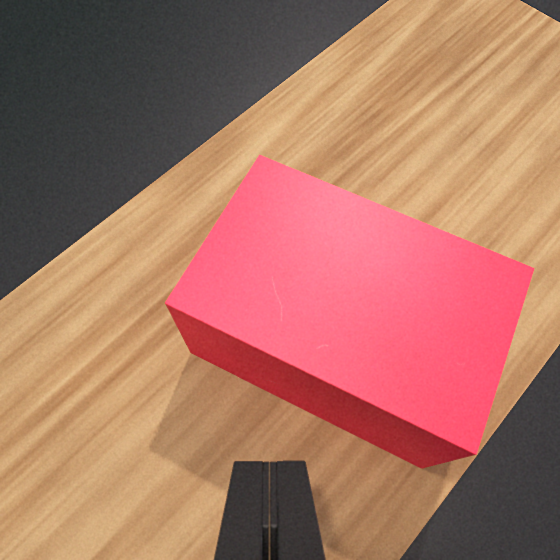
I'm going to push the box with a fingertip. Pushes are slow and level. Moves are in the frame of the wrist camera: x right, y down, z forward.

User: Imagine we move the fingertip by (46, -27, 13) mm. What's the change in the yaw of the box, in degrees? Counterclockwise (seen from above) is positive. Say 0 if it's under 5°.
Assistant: 18

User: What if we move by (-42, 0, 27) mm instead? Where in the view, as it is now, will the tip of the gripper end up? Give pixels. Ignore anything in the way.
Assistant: (159, 451)

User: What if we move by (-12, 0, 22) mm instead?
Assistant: (239, 457)

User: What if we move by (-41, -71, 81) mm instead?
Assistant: (188, 267)

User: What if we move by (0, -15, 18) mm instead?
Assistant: (270, 418)
